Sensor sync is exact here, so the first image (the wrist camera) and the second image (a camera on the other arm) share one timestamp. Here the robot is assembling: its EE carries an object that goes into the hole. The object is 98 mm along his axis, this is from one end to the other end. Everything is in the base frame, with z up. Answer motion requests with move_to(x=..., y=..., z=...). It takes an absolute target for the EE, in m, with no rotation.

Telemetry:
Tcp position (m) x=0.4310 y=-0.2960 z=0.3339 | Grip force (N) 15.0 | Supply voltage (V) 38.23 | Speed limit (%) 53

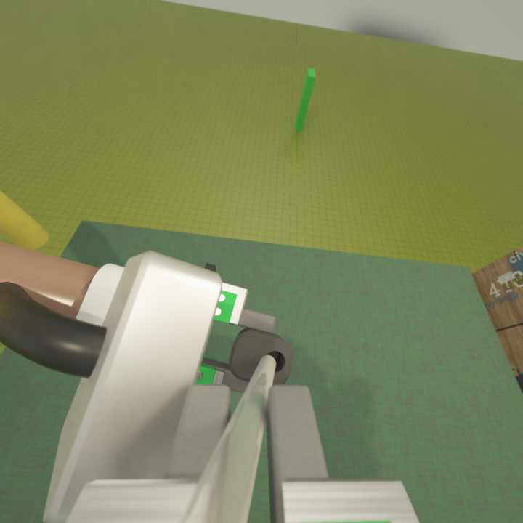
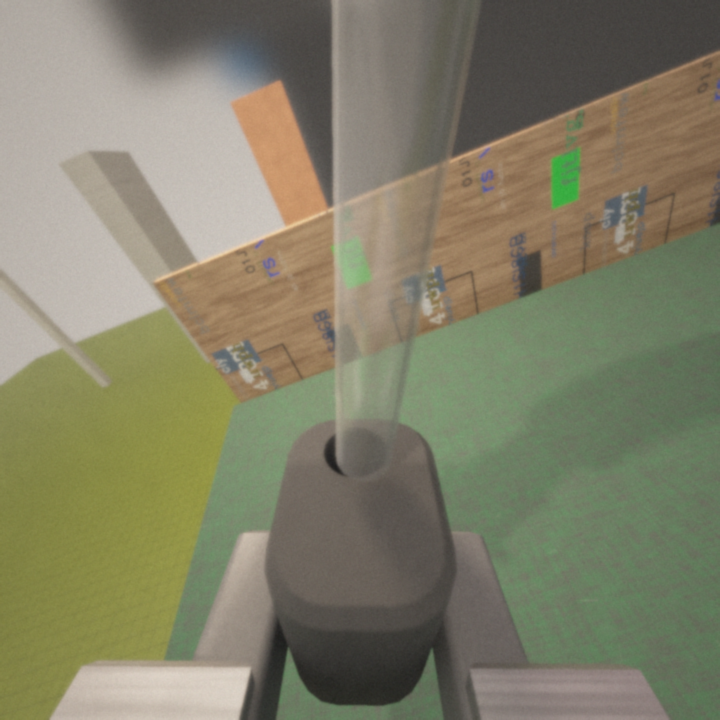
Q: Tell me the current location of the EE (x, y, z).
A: x=0.4310 y=-0.2960 z=0.3339
